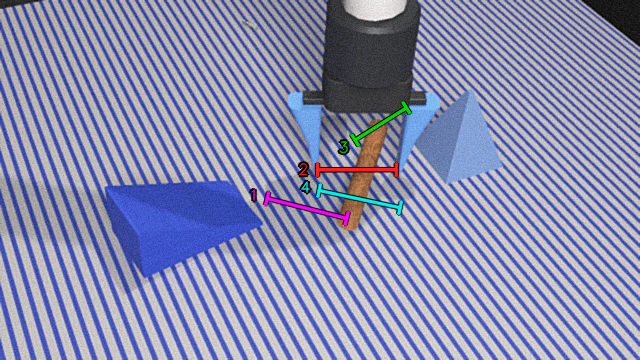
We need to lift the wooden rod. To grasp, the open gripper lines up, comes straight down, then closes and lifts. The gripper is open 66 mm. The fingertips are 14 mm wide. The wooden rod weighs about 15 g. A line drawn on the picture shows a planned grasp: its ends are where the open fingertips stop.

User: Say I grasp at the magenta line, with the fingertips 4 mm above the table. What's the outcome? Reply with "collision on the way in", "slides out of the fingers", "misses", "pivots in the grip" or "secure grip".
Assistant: collision on the way in
